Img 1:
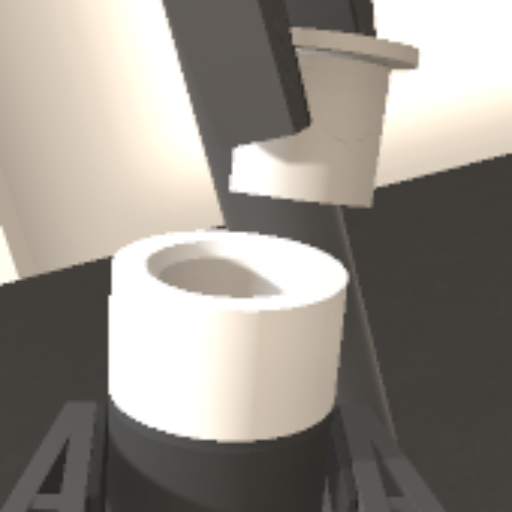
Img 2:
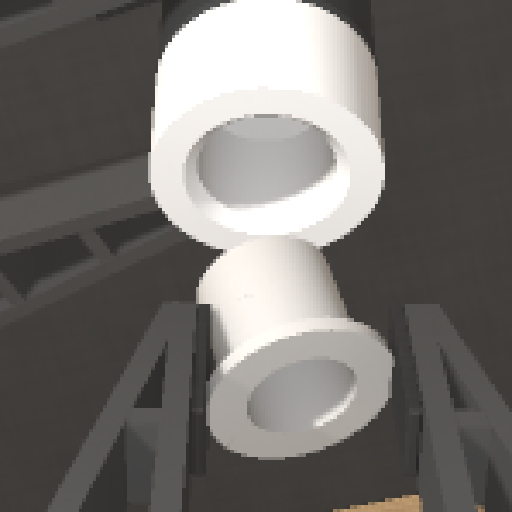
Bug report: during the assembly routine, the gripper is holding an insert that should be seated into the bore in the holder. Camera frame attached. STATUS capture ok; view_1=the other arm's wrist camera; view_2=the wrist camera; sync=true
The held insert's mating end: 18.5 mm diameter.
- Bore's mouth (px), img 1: (229, 267)
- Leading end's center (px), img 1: (299, 198)
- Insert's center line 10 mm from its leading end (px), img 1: (310, 119)
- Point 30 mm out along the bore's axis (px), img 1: (243, 41)
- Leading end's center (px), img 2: (263, 284)
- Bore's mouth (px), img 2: (266, 177)
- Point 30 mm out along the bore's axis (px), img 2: (267, 351)
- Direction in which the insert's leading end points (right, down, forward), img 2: [-0.24, -0.70, 0.67]
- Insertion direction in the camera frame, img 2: [0.01, -0.74, 0.67]
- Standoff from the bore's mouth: 11.3 mm
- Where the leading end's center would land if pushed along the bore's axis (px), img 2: (263, 224)
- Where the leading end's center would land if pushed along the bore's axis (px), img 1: (292, 280)
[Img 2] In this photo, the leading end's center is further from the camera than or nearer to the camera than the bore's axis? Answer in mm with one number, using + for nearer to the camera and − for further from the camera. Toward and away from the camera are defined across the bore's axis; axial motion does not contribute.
-9.3
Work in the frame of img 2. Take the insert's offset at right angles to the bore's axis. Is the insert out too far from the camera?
Yes
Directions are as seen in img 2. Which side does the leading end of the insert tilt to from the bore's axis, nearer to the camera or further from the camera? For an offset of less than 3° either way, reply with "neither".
neither
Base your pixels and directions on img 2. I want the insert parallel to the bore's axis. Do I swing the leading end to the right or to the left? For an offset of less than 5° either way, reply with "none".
Right
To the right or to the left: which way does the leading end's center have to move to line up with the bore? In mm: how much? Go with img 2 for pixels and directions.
0.5 mm right
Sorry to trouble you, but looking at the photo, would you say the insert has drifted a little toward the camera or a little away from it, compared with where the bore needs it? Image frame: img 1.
toward
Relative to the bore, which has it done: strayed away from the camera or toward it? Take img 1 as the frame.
toward
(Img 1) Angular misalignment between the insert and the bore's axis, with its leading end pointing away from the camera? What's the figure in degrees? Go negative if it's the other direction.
-14
